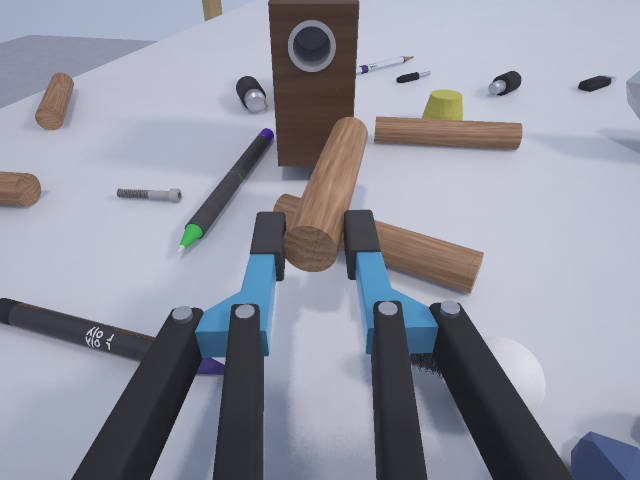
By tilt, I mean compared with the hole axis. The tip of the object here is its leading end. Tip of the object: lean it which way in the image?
Left

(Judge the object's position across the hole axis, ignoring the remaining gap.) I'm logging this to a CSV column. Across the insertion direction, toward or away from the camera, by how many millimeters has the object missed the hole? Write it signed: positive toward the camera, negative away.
-38

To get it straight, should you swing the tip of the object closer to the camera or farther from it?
closer

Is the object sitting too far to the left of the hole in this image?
No

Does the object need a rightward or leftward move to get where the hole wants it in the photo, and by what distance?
Leftward, 13 mm

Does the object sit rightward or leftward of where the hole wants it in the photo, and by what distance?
Rightward, 13 mm
